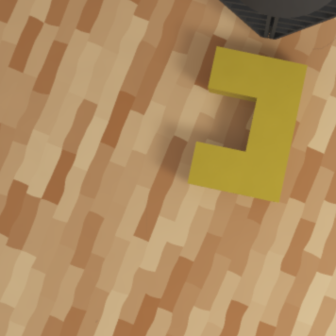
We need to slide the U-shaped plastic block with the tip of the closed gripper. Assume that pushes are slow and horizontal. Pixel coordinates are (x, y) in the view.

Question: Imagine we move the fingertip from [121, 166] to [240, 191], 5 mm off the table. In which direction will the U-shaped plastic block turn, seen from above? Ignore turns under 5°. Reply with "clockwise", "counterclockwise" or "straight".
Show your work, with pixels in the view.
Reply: In the view, it goes mostly right.
The center of mass is at [252, 126].
The push's line passes below the center of mass.
Pushing right, below the center of mass, turns it counterclockwise.
Answer: counterclockwise
